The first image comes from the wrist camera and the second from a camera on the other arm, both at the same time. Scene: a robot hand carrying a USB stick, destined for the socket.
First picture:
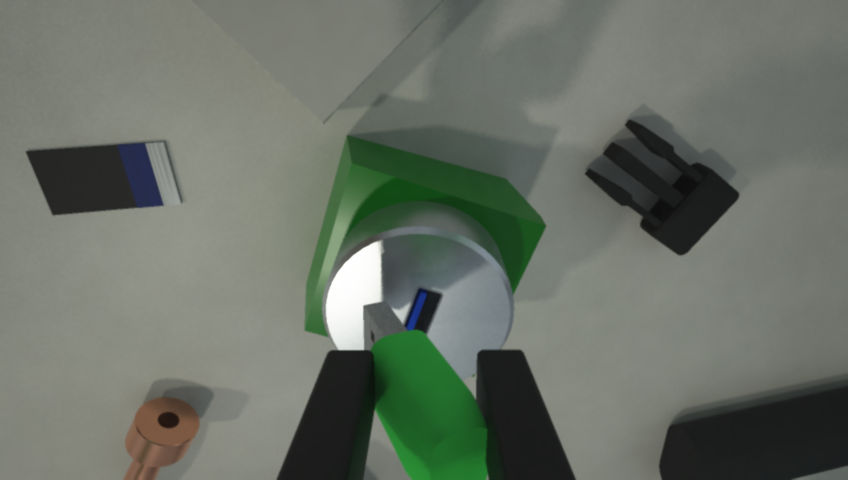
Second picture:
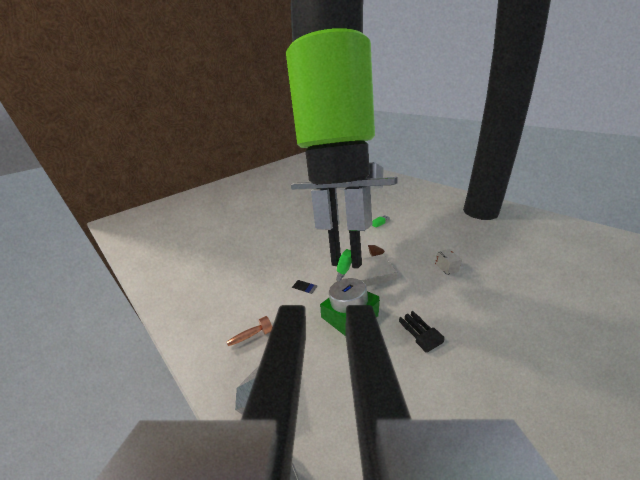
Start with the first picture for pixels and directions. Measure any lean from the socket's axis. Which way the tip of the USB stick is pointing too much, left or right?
It points too much to the left.
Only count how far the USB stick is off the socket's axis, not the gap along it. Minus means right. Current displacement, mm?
8.7 mm
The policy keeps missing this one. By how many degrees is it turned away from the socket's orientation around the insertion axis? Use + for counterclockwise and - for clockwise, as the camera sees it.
16.8°
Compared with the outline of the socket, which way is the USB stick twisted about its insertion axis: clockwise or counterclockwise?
It's twisted counterclockwise.
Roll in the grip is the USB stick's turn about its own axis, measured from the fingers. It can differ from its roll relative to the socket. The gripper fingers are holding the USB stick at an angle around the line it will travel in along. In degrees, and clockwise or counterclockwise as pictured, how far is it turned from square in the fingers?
1.8 degrees, clockwise
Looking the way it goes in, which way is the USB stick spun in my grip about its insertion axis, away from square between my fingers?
Clockwise
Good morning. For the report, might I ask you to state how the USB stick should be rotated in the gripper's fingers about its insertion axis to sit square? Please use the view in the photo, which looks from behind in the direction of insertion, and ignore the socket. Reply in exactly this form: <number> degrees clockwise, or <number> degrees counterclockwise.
1.8 degrees counterclockwise
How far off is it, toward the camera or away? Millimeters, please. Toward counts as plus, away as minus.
+2.1 mm
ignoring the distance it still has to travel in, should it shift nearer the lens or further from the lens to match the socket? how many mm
further from the lens, 2.1 mm
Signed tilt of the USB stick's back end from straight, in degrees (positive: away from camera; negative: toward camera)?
-4.2°
